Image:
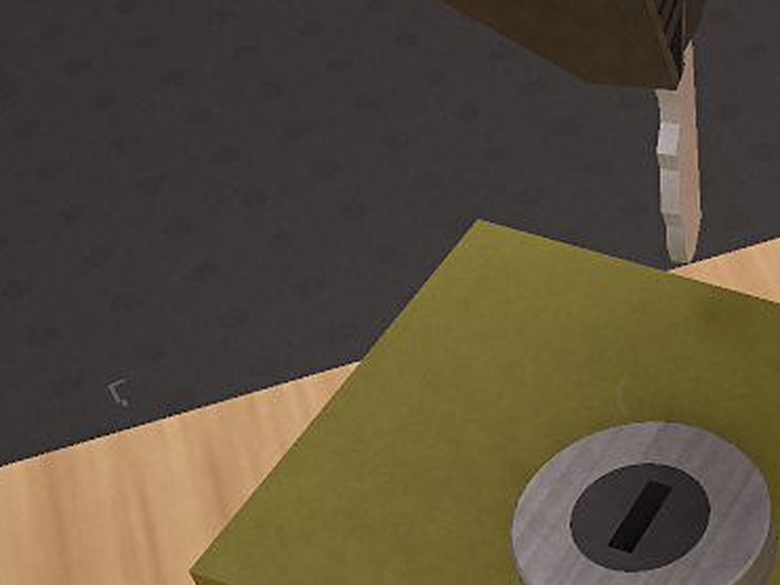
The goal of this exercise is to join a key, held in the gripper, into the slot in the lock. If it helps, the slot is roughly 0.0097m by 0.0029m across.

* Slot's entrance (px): x=640, y=516
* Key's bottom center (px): x=683, y=256
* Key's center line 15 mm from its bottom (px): x=676, y=149
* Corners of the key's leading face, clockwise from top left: x=677, y=248, x=695, y=251, x=689, y=263, x=671, y=261
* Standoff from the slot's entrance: 0.4 mm
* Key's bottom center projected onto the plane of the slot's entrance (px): x=683, y=258
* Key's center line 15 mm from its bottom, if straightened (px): x=666, y=162
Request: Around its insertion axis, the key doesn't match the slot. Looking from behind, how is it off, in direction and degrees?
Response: Counter-clockwise by 11.9°
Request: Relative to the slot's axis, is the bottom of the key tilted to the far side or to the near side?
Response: Near side
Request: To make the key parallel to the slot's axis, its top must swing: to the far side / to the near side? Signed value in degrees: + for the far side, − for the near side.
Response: -8.3
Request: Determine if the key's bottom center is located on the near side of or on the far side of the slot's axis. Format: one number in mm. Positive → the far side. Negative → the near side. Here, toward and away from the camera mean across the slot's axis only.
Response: +38.6
